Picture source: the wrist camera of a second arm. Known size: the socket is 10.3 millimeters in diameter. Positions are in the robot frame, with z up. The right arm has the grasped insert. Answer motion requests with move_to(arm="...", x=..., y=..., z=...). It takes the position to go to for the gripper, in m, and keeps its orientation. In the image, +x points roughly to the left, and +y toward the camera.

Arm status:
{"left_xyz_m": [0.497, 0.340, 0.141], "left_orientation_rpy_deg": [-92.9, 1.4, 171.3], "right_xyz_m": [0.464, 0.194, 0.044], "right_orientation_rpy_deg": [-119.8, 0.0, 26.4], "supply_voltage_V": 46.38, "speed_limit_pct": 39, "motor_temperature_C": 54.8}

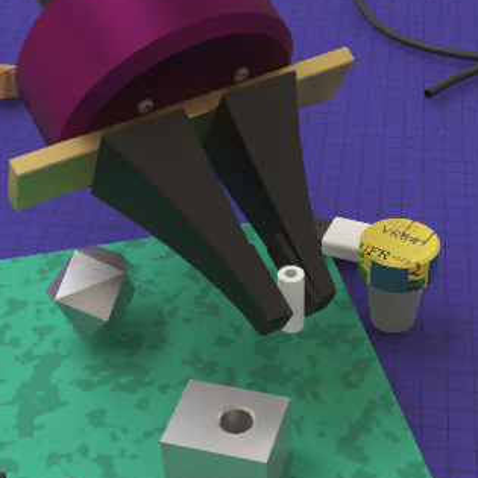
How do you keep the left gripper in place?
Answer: move_to(arm="left", x=0.497, y=0.340, z=0.141)
